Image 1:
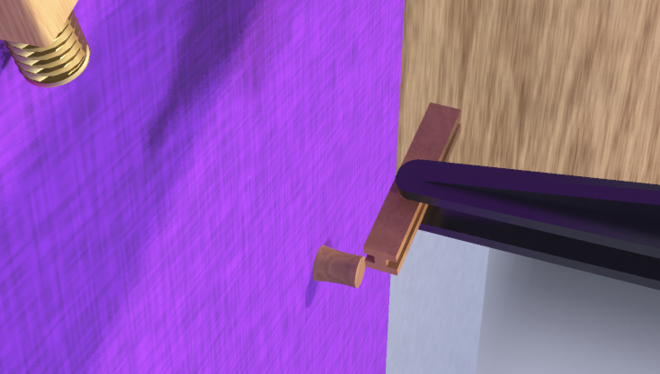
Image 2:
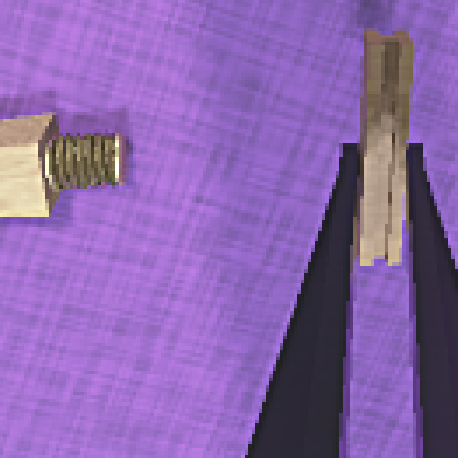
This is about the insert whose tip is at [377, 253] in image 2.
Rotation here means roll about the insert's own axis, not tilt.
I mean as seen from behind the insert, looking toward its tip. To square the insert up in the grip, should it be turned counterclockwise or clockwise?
Clockwise

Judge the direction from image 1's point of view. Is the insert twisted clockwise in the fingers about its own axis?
Yes

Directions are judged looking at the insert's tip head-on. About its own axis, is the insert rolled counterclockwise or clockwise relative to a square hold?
Clockwise
